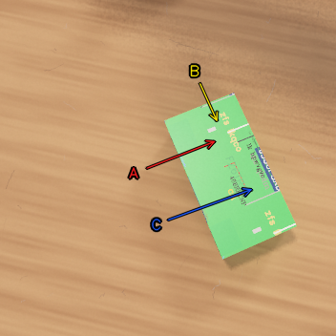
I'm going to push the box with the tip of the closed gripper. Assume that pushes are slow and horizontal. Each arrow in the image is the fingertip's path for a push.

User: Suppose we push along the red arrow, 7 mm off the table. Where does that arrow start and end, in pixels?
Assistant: From (146, 168) to (214, 141)

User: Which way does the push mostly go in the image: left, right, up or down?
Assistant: right

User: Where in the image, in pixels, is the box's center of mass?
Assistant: (227, 176)

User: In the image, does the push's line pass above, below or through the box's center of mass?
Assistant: Above it

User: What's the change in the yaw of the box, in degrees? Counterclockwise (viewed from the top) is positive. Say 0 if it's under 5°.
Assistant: -37
